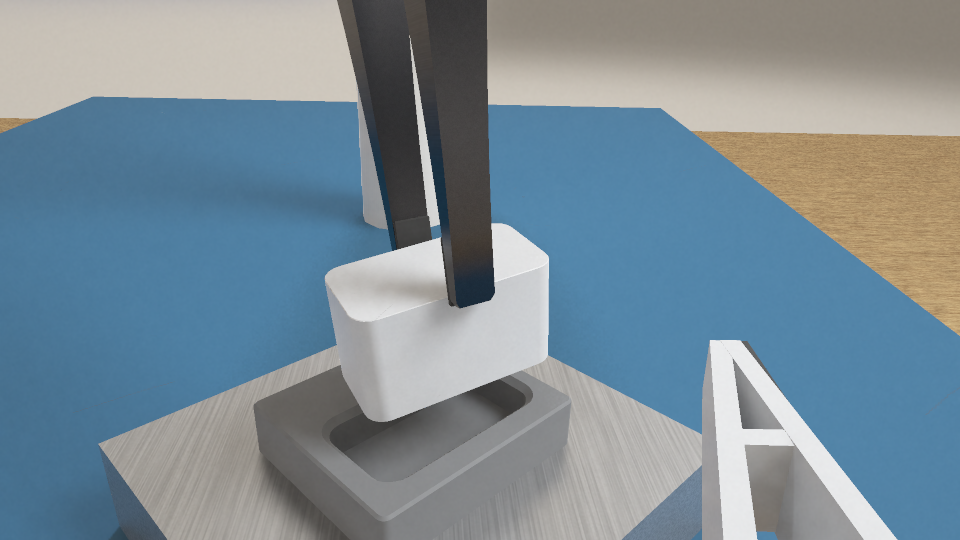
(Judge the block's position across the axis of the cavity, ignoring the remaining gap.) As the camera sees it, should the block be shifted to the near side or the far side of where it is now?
the near side

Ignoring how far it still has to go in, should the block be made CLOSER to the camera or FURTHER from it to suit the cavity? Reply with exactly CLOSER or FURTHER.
CLOSER

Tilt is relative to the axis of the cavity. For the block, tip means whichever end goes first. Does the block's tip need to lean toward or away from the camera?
It needs to lean toward the camera.

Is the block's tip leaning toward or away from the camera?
It's leaning away from the camera.

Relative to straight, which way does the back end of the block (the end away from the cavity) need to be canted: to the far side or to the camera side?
Far side

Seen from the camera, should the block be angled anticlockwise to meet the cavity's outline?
Yes

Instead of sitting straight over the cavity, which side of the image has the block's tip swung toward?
Right

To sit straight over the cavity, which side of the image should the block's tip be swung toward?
Left

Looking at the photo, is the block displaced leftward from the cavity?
No

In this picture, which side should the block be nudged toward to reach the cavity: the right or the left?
It should be nudged toward the left.
